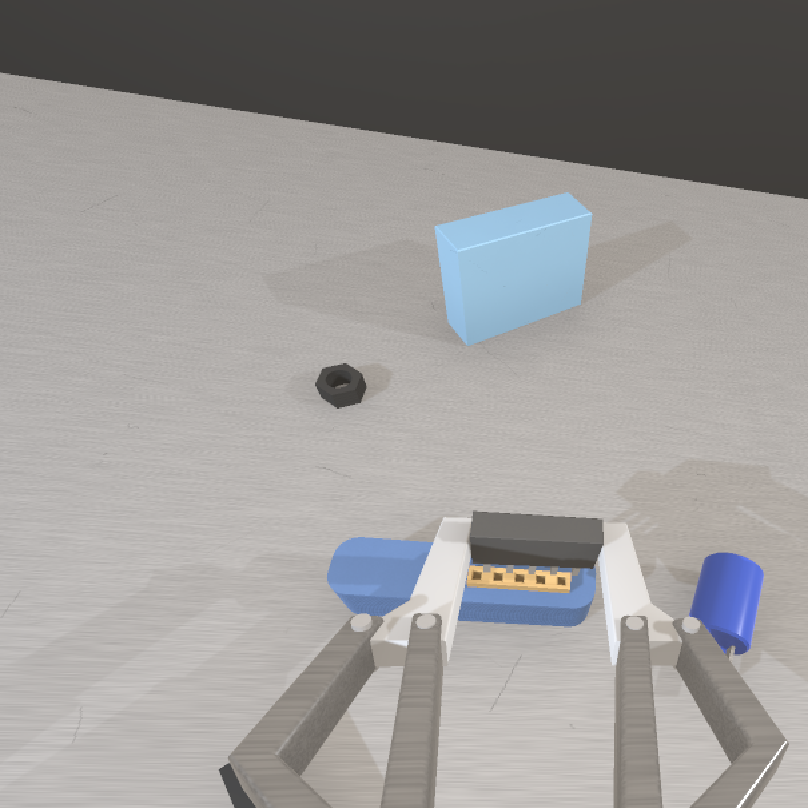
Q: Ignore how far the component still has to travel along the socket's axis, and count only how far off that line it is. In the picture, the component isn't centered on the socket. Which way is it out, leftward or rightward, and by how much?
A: Rightward, 4.3 mm
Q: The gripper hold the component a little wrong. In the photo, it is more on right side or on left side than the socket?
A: Right side
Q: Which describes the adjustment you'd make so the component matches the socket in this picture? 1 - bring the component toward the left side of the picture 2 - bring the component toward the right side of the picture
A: 1
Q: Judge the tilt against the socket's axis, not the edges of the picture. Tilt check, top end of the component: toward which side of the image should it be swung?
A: Left
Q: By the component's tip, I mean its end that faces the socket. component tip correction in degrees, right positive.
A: 2.3
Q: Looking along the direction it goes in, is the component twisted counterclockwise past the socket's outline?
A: Yes.
